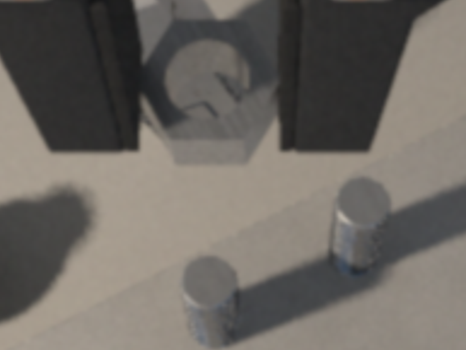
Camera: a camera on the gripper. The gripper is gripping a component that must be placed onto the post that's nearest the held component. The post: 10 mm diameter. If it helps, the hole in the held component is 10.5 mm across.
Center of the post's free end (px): (208, 281)
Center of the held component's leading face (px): (212, 108)
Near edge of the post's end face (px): (211, 307)
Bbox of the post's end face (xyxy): [180, 254, 236, 307]
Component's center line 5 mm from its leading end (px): (209, 91)
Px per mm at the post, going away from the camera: 5.5
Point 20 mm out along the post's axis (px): (202, 232)
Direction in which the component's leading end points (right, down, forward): [0.03, 0.16, 0.99]
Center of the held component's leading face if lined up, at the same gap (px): (192, 160)
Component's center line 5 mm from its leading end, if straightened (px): (210, 88)
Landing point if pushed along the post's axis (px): (223, 239)
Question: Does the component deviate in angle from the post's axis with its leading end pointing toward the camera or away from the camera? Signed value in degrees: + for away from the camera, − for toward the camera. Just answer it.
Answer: 5
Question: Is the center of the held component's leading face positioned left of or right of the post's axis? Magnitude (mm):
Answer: Right, 3.3 mm
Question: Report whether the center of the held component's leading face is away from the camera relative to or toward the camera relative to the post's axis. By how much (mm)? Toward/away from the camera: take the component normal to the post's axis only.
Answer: Away, 7.2 mm
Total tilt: 6 degrees
